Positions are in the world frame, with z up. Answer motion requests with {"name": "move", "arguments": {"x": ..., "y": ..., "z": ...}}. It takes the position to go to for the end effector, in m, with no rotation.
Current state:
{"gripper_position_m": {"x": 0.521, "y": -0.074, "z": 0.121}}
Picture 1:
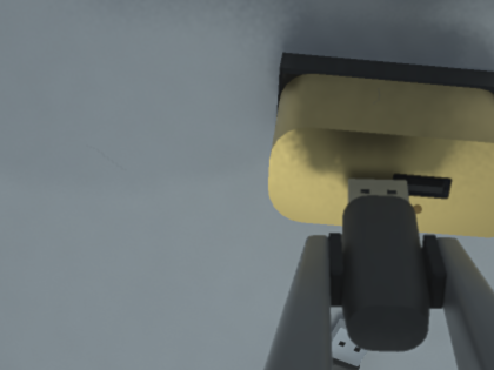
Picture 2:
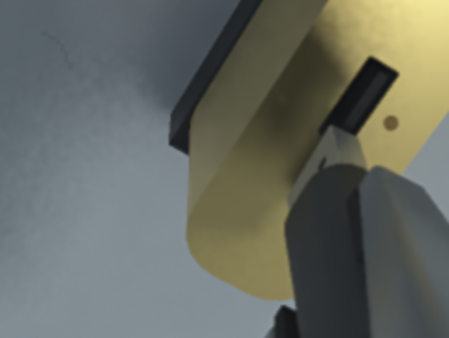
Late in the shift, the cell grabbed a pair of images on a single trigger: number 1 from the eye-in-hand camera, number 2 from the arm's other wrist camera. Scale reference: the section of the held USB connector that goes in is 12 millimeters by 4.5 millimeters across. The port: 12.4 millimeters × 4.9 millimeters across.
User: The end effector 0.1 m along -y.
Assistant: {"name": "move", "arguments": {"x": 0.521, "y": -0.174, "z": 0.121}}
